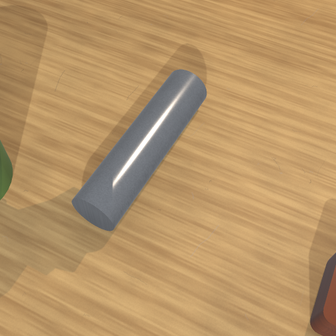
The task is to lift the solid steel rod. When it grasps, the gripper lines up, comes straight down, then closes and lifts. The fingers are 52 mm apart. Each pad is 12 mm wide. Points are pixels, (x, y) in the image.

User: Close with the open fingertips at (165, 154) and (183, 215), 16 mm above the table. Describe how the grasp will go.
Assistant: A finger hits the solid steel rod on the way in.
